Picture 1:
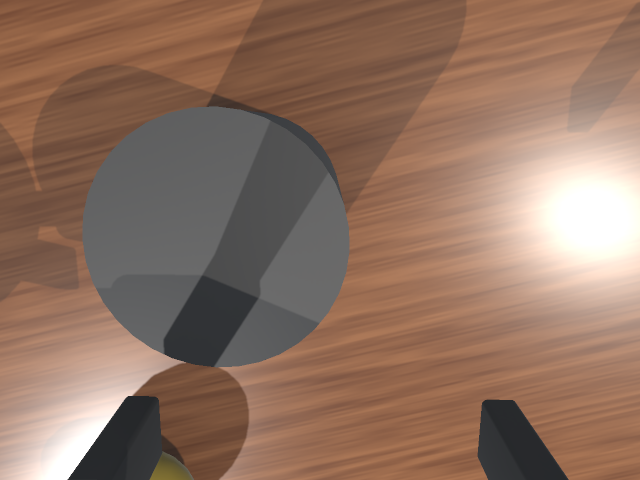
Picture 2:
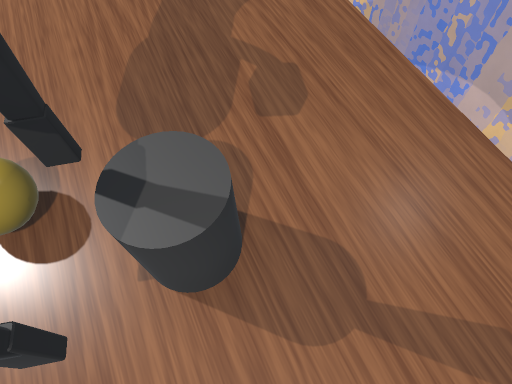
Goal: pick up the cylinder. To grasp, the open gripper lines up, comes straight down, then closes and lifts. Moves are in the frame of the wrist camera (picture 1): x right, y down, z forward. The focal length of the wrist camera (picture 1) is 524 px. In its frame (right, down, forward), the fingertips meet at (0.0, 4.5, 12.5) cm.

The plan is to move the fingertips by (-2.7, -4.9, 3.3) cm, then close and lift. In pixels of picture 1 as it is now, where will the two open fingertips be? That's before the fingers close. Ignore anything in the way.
(105, 224) and (357, 226)

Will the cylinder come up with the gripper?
Yes.
